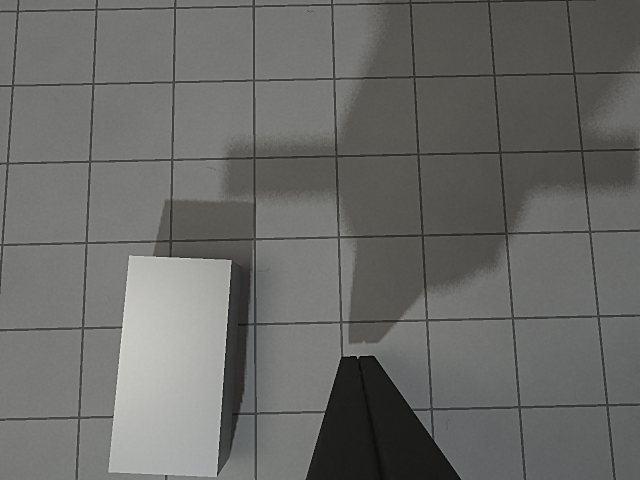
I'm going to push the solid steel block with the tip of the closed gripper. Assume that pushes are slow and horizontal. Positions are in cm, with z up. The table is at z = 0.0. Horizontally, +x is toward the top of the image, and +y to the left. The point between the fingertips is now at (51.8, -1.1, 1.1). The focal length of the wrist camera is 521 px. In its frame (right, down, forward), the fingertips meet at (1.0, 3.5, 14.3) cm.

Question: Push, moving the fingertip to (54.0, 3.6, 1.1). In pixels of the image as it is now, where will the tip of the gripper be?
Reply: (191, 289)

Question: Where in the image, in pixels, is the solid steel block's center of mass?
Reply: (181, 360)

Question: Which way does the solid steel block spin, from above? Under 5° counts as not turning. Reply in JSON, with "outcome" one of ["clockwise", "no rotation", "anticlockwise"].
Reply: {"outcome": "anticlockwise"}
